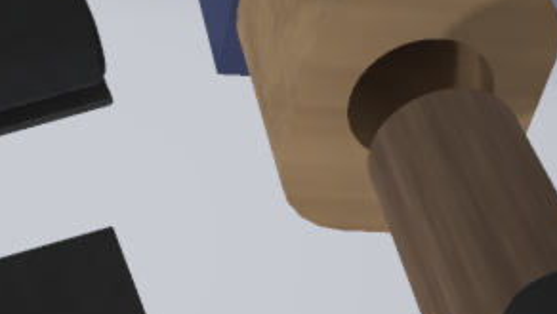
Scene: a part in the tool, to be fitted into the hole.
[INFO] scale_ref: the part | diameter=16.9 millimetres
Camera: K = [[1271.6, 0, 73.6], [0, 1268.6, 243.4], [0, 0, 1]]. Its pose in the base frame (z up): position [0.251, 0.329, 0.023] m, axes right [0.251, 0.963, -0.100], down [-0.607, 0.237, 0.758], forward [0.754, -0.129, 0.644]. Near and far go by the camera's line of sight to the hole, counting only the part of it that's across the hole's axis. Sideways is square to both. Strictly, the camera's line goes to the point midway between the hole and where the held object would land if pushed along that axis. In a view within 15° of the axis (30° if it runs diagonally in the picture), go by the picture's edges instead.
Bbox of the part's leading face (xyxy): [368, 88, 519, 209]
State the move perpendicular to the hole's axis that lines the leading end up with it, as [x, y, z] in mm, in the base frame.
[0.0, 0.0, 0.0]
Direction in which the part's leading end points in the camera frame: [-0.05, -0.65, 0.76]
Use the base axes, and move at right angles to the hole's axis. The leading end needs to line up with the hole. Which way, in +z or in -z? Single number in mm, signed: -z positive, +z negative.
0.0
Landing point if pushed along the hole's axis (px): (420, 101)
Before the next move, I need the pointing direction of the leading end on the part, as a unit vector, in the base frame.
[0.95, -0.30, 0.00]
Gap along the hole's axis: 9.8 mm
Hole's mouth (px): (420, 101)
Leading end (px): (443, 151)
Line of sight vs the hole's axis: 38 deg
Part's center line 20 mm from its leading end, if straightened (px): (498, 271)
